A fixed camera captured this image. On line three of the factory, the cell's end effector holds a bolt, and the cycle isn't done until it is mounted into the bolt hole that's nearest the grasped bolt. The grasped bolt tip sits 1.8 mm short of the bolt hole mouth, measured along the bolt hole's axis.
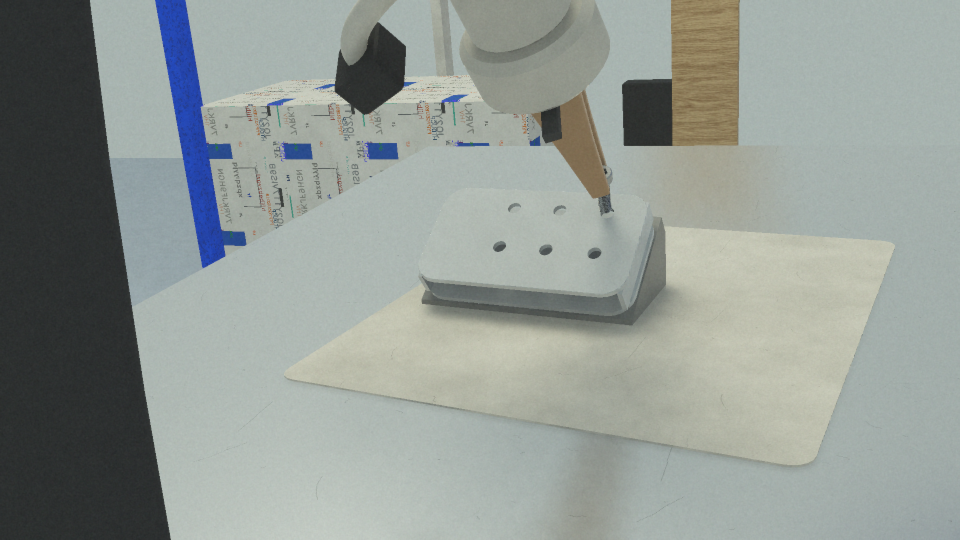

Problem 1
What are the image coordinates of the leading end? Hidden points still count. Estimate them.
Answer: (605, 209)

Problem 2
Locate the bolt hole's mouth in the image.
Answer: (607, 212)

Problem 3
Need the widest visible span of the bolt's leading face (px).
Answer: 13 px

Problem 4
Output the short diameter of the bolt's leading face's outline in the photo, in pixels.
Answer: 9 px

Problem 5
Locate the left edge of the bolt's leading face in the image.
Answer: (599, 210)

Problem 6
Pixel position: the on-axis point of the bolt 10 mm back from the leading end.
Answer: (604, 198)

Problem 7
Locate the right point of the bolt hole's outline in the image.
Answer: (614, 210)

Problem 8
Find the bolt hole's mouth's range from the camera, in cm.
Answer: 60.6 cm

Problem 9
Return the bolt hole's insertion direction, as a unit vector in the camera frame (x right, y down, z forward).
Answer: [0.31, 0.60, 0.74]

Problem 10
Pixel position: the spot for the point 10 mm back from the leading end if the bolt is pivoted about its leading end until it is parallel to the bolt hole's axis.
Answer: (601, 198)

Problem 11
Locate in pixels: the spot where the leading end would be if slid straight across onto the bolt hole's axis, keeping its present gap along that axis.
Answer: (606, 210)

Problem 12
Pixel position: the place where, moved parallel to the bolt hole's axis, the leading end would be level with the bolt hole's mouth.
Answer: (606, 211)

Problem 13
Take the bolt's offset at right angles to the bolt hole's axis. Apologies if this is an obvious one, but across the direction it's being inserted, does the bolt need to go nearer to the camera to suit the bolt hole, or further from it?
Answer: nearer

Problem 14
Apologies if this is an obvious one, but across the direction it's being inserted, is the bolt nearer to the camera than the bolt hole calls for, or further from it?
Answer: further

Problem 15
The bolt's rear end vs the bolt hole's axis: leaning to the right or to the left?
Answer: right

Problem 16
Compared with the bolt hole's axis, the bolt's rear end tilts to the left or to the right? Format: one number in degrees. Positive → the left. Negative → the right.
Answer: -8

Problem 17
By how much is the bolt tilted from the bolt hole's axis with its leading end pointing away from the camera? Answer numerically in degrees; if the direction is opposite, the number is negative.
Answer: +3
